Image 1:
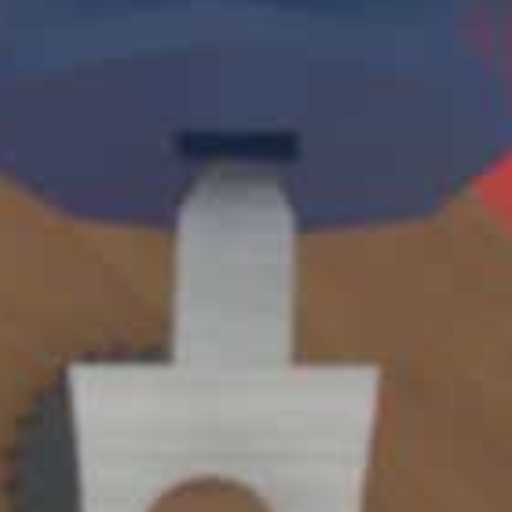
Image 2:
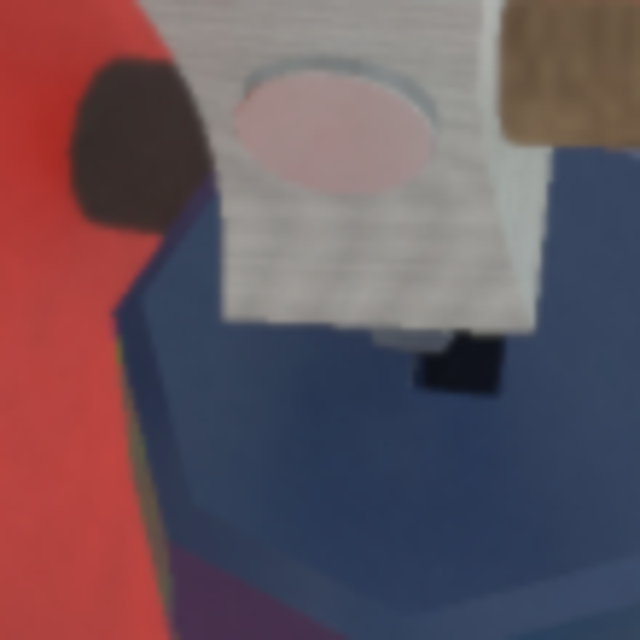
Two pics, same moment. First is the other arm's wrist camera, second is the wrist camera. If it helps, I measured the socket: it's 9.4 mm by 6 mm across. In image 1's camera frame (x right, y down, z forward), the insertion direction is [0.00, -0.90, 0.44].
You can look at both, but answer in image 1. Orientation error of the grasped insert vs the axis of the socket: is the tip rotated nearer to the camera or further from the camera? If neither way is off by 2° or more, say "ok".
Nearer
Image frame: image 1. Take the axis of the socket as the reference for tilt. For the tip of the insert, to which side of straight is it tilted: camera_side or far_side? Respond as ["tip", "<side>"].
["tip", "camera_side"]
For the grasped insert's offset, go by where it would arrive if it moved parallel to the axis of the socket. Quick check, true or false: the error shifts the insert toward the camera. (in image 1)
False
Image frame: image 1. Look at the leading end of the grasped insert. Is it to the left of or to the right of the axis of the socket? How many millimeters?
0.4 mm right
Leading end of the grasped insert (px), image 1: [240, 163]
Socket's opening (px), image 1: [236, 148]
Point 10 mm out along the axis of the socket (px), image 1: [232, 271]
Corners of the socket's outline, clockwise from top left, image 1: [172, 133], [295, 133], [298, 161], [179, 161]
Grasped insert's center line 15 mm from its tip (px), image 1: [234, 355]
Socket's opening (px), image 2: [461, 331]
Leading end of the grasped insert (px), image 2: [425, 327]
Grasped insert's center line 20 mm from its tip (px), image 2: [392, 159]
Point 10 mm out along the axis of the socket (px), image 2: [464, 252]
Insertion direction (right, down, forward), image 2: [0.00, 0.71, 0.70]
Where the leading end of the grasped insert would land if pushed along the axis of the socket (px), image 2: [425, 329]
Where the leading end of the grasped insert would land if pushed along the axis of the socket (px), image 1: [240, 159]
